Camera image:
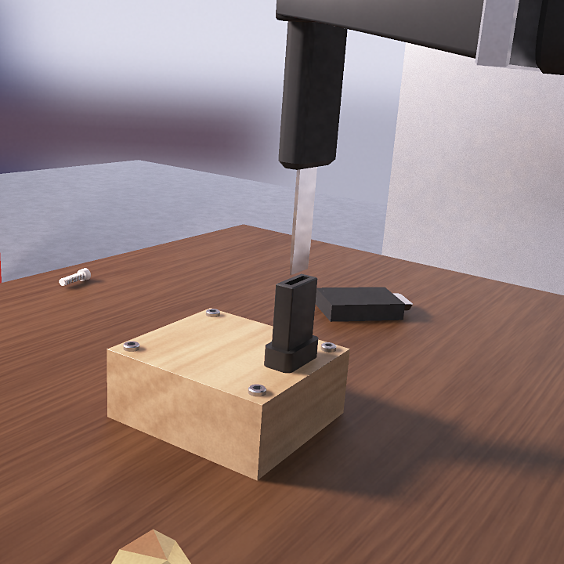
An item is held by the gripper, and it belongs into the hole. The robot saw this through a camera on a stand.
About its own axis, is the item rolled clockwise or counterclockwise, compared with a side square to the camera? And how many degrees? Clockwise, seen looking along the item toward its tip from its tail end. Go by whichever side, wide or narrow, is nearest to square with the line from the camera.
30° clockwise
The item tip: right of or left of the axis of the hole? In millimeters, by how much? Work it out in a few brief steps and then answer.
Tip at (298, 271), hole at (297, 280)
Gap along the axis ≈ 2.7 mm
Pushed straight in, it lands at (298, 280)
Its miss has a component of 1.0 px right
Scale that way ≈ 3.18 px/mm
Offset = 1.0 / 3.18 = 0.3 mm
So: 0.3 mm right
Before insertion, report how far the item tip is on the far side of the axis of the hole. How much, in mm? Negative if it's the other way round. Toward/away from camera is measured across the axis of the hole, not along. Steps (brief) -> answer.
Tip at (298, 271), hole at (297, 280)
Gap along the axis ≈ 2.7 mm
Pushed straight in, it lands at (298, 280)
Its miss has a component of 0.5 px away from the camera
Scale that way ≈ 0.93 px/mm
Offset = 0.5 / 0.93 = 0.5 mm
So: 0.5
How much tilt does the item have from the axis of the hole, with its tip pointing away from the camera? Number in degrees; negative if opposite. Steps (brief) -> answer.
If it were straight, the item would be seen about 74° from end-on
It's seen about 74° from end-on
Its tail end leans 74 - 74 = 0°
So: 0
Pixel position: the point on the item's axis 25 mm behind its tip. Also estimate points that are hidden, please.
(305, 192)
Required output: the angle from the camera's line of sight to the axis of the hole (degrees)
73
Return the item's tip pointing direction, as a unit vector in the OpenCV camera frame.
[-0.07, 0.95, 0.29]
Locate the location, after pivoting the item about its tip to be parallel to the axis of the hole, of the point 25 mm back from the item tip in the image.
(305, 192)
